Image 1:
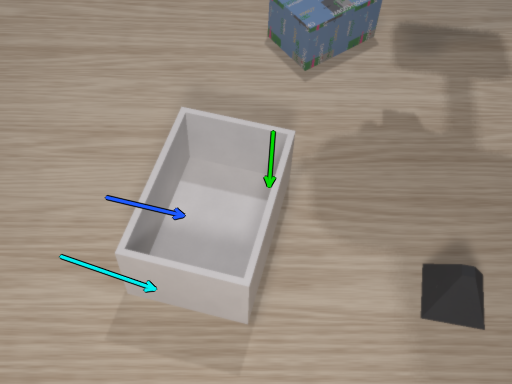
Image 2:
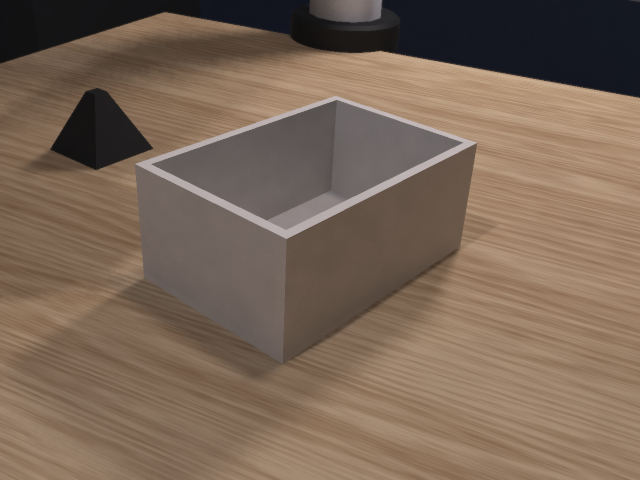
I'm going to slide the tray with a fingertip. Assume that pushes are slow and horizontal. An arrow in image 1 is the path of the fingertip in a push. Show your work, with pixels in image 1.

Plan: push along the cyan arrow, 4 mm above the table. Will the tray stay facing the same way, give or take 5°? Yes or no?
Center of mass: (213, 215)
Path: (61, 256) to (154, 288)
Looking along the push, its line passes 53 mm right of the center of mass.
Pushing on the right turns it counterclockwise.
Answer: No
